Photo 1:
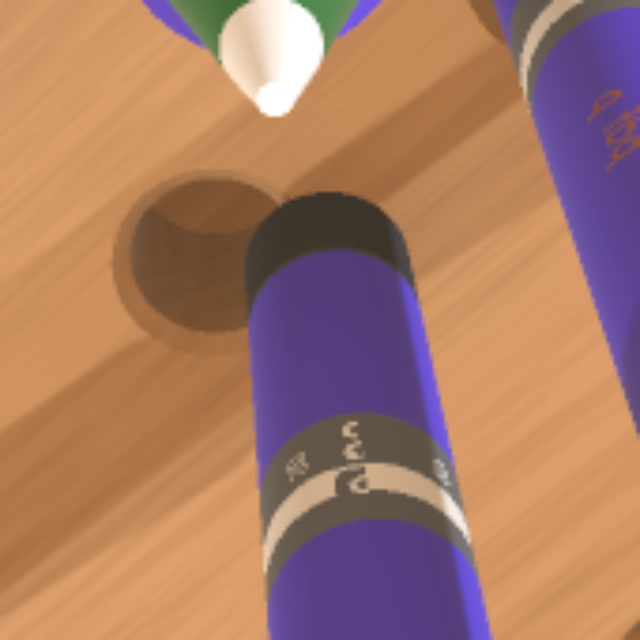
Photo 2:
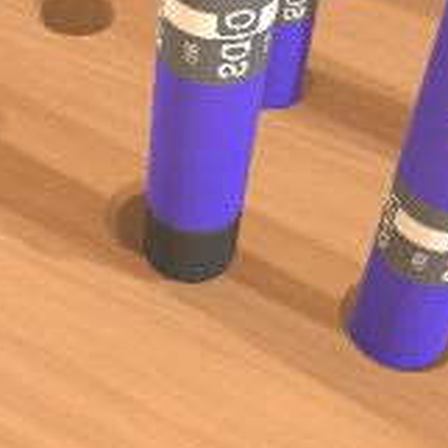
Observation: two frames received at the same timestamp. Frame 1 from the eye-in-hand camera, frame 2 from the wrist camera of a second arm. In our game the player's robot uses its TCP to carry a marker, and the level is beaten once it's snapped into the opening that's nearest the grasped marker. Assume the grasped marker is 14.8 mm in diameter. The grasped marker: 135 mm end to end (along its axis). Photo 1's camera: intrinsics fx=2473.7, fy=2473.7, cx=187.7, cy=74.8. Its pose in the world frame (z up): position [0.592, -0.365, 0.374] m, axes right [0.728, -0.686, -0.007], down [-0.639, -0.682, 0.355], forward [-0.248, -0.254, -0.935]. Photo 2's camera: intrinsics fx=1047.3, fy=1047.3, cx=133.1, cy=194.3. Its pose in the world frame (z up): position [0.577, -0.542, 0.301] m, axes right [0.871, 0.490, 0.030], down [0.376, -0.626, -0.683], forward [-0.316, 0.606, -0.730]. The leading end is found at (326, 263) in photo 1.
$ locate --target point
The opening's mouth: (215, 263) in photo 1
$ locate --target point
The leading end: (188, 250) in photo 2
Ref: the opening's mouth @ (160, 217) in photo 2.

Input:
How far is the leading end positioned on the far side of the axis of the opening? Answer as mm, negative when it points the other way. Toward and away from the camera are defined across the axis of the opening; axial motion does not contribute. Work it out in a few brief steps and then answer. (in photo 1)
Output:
Photo 1: leading end at (326, 263), opening at (215, 263)
Photo 2: leading end at (188, 250), opening at (160, 217)
Let g be the gap along the axis, d the offset away from photo 1's camera, and s the offset to the right in photo 1
s ≈ 10.0 mm
In photo 1 it looks 0.0 mm out along the axis: 0.43 g + 0.9 d - 0.05 s = 0.0
In photo 2 it looks -5.0 mm out along the axis: 0.67 g - 0.32 d - 0.67 s = -5.0
Solving: g = 2.3 mm, d = -0.5 mm
Answer: -0.5
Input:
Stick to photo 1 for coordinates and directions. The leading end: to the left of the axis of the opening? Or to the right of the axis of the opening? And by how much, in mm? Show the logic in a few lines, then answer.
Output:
Leading end at (326, 263), opening at (215, 263)
Gap along the axis ≈ 2.4 mm
Pushed straight in, it lands at (325, 252)
Its miss has a component of 110.3 px to the right
Scale that way ≈ 11.04 px/mm
Offset = 110.3 / 11.04 = 10.0 mm
Answer: 10.0 mm right
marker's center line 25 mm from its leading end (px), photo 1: (344, 394)
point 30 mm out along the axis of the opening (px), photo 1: (216, 425)
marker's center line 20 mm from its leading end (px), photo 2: (198, 163)
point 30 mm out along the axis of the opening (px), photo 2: (170, 80)
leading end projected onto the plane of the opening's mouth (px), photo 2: (187, 260)
